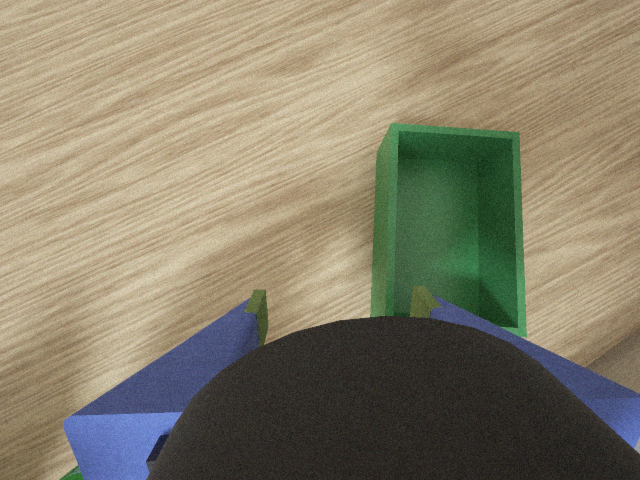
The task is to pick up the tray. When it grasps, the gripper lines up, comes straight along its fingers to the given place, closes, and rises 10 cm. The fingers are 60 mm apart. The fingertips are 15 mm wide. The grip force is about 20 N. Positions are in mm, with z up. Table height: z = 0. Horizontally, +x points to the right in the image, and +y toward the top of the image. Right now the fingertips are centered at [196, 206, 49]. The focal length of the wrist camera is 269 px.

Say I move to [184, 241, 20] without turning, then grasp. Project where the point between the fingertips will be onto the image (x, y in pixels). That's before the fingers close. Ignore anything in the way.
[311, 234]

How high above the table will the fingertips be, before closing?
20 mm

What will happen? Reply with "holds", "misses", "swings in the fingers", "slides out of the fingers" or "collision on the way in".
collision on the way in

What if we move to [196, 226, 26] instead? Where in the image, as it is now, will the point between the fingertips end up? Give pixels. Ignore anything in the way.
[334, 261]

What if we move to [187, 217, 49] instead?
[319, 279]

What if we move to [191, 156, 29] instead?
[326, 410]

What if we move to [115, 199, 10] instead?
[188, 311]

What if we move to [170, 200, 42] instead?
[279, 319]

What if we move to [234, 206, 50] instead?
[431, 306]

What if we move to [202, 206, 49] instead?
[354, 306]
